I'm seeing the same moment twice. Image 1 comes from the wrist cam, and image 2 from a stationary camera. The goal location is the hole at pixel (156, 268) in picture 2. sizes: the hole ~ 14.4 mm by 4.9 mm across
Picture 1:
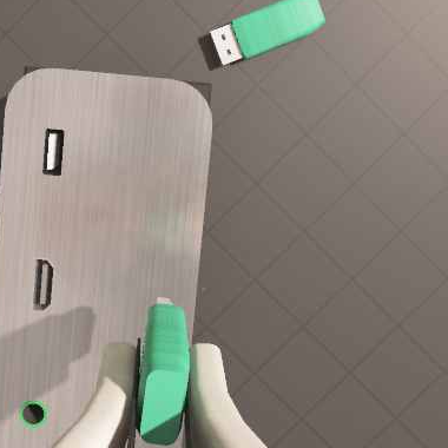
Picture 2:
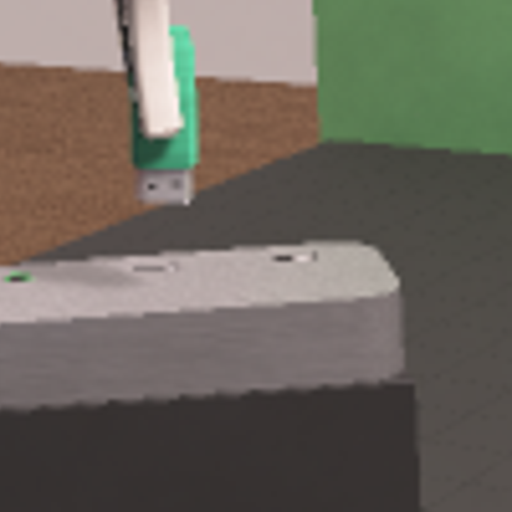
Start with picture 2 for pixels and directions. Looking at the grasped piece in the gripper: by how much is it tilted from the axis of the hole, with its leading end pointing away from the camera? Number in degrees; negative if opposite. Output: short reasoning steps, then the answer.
If it were straight, the grasped piece would be seen about 77° from end-on
It's seen about 77° from end-on
Its tail end leans 77 - 77 = 0°
Final answer: 0
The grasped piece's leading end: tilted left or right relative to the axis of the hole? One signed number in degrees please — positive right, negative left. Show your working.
Leading end at [164, 200]
10 mm back along its center line: [163, 161]
If it were straight, that would be at [162, 161]
The difference has a component of 1.8 px right
At about 3.99 px/mm, that's 1.8 / 3.99 = 0.5 mm
Its tail end leans asin(0.5 / 10) = 3° that way, so its leading end points left
Final answer: -3
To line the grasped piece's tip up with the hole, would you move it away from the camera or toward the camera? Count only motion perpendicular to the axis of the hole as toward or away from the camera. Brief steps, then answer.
Picture 2: leading end at [164, 200], hole at [156, 268]
Picture 1: leading end at [163, 326], hole at [43, 285]
Let g be the gap along the axis, d the offset away from picture 2's camera, and s the offset to the right in picture 2
s ≈ 3.1 mm
In picture 2 it looks 16.9 mm out along the axis: 0.97 g + 0.26 d = 16.9
In picture 1 it looks 29.2 mm across the axis (right is positive): -0.92 d - 0.38 s = 29.2
Solving: g = 26.3 mm, d = -33.0 mm
Final answer: Away
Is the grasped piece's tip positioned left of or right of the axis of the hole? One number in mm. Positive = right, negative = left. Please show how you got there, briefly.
Leading end at [164, 200], hole at [156, 268]
Gap along the axis ≈ 26.2 mm
Pushed straight in, it lands at [170, 301]
Its miss has a component of 12.0 px right
Scale that way ≈ 3.86 px/mm
Offset = 12.0 / 3.86 = 3.1 mm
Final answer: 3.1
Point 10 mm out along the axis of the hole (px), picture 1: [36, 296]
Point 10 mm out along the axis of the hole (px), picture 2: [154, 231]
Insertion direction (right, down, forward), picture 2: [0.07, 0.99, 0.13]
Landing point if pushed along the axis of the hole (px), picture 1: [162, 293]
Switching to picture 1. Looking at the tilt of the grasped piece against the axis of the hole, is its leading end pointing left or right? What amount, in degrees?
Right, 1°
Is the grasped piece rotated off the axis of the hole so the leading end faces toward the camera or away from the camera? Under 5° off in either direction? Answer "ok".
ok
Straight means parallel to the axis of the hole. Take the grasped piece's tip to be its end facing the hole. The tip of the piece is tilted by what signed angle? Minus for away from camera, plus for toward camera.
-2°
